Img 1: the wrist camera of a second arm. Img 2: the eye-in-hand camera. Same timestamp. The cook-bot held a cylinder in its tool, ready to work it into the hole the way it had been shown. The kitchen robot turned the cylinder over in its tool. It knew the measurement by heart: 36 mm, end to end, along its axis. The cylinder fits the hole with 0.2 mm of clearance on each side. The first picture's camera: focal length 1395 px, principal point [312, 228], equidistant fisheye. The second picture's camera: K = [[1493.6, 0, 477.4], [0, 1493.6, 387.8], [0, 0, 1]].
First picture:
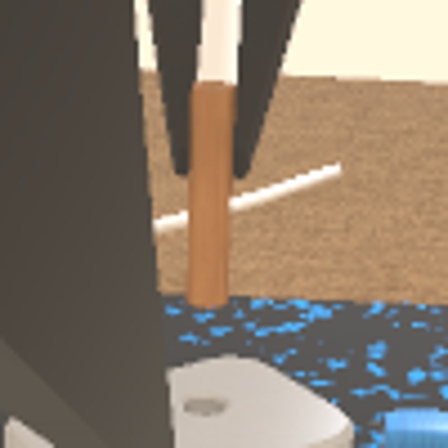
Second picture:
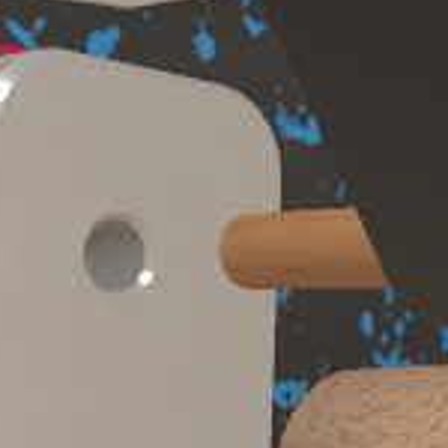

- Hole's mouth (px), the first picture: [204, 403]
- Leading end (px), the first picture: [207, 299]
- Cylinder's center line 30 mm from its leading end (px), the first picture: [212, 124]
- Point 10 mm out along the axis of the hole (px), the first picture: [205, 350]
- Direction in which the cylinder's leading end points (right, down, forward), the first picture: [-0.05, 0.94, 0.34]
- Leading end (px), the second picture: [248, 251]
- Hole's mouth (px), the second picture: [120, 255]
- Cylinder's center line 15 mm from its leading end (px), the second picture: [364, 247]
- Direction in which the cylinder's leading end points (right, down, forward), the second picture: [-0.76, -0.04, 0.65]
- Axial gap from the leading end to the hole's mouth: 19.4 mm
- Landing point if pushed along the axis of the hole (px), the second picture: [121, 255]
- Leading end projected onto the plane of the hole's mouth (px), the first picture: [204, 404]
